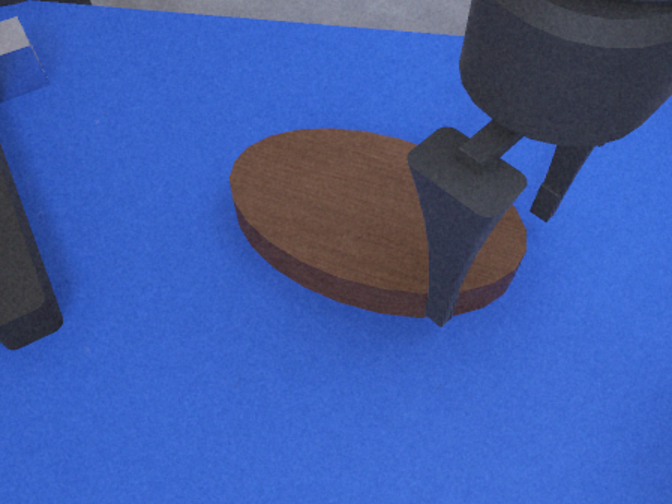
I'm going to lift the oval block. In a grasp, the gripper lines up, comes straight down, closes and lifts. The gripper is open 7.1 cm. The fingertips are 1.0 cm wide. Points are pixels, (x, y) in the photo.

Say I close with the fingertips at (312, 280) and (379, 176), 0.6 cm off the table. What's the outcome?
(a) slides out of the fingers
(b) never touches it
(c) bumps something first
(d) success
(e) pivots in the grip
c
